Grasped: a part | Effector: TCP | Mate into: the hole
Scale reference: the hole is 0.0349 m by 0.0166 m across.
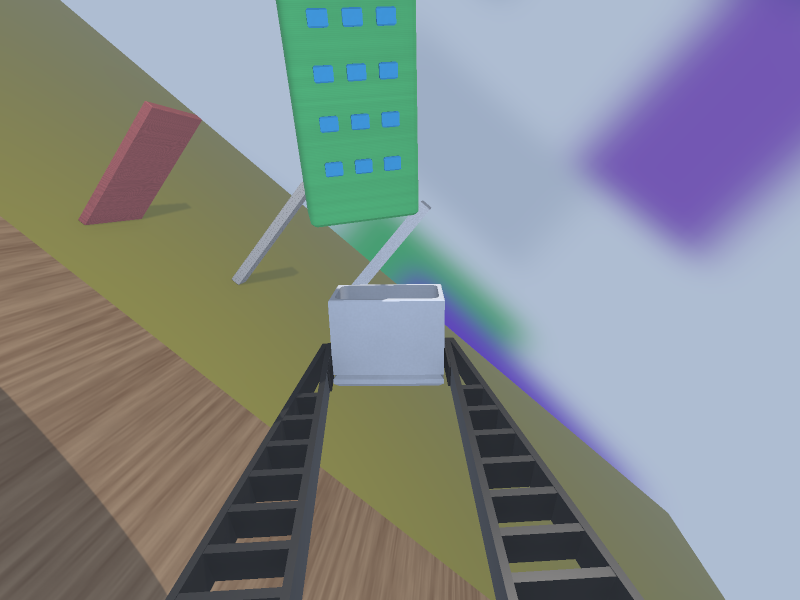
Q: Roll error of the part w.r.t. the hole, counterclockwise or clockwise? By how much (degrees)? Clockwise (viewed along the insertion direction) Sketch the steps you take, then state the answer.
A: Across its tip, its midline runs from (312, 220) to (410, 207)
Matched to the hole, that would run from (313, 215) to (412, 212)
So it's rolled about 17° counterclockwise
Answer: Counterclockwise, 17 degrees
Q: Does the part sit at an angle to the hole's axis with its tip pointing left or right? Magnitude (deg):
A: Right, 2 degrees
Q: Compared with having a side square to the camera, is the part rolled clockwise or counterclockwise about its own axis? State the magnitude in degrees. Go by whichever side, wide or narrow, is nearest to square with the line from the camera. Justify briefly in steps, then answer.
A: Across its tip, its midline runs from (312, 220) to (410, 207)
Square to the camera, that would run from (312, 217) to (412, 210)
So it's rolled about 10° counterclockwise
Answer: Counterclockwise, 10 degrees
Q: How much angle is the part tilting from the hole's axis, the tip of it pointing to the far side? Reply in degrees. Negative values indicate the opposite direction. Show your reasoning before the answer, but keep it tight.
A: If it were straight, the part would be seen about 84° from end-on
It's seen about 71° from end-on
Its rear end leans 84 - 71 = 13° to the near side, so its tip points to the far side
Answer: 13
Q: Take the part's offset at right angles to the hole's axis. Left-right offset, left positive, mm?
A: 7.4 mm
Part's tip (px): (362, 213)
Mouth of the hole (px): (387, 291)
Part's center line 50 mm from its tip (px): (347, 32)
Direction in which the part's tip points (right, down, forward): [0.04, 0.86, 0.52]
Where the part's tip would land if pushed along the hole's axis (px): (366, 293)
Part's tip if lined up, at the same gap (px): (385, 212)
